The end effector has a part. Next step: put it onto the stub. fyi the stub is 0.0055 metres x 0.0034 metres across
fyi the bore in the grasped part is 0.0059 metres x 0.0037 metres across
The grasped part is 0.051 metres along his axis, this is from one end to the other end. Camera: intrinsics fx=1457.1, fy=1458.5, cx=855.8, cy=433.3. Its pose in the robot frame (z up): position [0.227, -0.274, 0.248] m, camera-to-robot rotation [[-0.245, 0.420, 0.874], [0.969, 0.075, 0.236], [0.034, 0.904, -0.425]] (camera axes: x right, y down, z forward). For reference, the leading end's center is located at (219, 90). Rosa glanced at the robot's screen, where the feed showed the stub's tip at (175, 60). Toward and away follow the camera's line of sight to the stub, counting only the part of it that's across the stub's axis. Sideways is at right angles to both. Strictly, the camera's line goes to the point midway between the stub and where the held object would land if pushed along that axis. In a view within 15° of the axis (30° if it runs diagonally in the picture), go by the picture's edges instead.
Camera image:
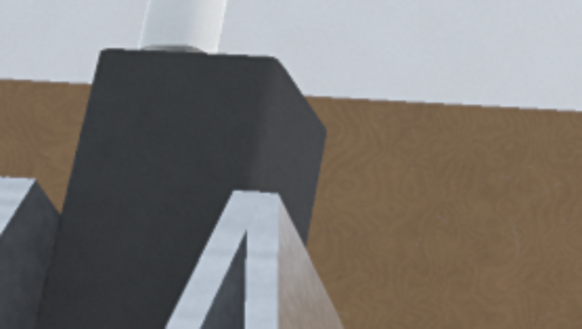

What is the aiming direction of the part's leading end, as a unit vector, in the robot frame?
[-0.15, 0.05, -0.99]
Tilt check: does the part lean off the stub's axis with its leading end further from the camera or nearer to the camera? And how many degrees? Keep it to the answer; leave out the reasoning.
9° nearer
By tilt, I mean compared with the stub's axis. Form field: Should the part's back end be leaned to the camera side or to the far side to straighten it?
The back end should be leaned 9° to the camera side.
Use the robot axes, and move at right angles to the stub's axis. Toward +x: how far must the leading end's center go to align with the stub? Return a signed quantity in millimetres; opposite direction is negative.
1.4
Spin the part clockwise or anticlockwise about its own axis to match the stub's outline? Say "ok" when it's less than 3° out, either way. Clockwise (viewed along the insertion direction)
ok
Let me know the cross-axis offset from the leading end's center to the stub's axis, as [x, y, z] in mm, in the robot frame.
[1.4, -3.7, 0.0]
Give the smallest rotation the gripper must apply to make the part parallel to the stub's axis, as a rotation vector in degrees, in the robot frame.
[-3, -9, 0]
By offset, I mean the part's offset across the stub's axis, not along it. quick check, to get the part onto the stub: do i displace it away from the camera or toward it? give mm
away from the camera, 2.3 mm
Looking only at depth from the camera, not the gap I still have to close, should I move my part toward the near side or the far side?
Toward the far side.
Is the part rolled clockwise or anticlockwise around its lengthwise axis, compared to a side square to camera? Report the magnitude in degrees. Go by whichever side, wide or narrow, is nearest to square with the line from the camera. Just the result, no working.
27° anticlockwise
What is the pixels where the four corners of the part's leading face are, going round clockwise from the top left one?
(96, 45), (279, 54), (330, 131), (164, 122)
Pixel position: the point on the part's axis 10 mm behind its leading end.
(193, 212)
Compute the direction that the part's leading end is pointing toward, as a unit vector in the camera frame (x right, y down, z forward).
[0.05, -0.95, 0.30]
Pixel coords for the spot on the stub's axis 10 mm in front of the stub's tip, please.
(153, 169)
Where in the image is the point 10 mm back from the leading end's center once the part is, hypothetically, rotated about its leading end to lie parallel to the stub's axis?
(197, 203)
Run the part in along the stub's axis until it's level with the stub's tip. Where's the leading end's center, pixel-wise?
(225, 54)
